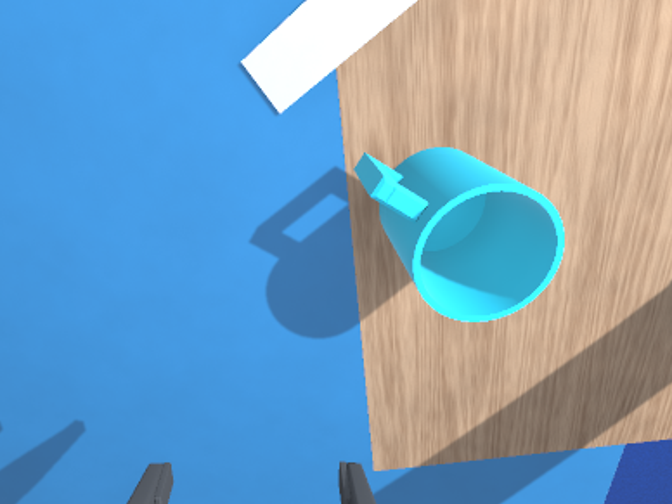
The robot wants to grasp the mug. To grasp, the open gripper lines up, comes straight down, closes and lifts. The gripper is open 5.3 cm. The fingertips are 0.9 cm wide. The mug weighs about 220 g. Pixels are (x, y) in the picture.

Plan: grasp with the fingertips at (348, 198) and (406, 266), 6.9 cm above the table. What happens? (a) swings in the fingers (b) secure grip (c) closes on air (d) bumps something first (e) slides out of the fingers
d
